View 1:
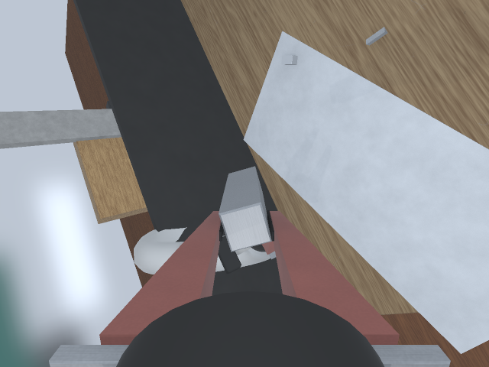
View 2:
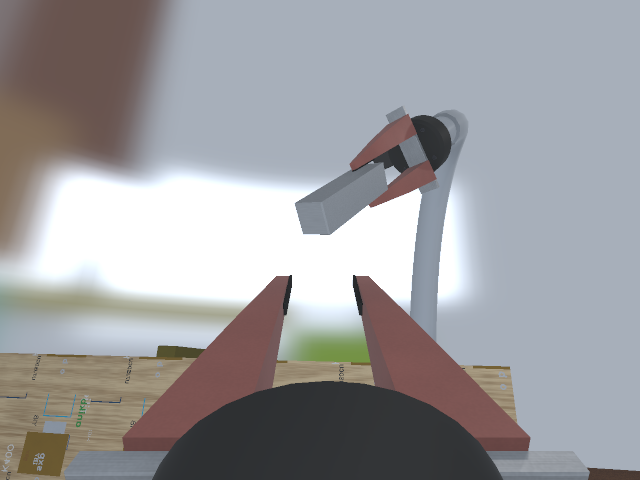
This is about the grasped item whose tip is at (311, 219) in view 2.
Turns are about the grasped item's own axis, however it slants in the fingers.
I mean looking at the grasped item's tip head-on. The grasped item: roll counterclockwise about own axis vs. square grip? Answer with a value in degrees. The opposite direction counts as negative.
-16
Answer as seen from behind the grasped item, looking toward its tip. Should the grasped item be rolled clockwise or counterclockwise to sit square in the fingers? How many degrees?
16° clockwise
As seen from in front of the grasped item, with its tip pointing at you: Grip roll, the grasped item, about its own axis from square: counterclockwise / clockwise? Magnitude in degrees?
16° clockwise
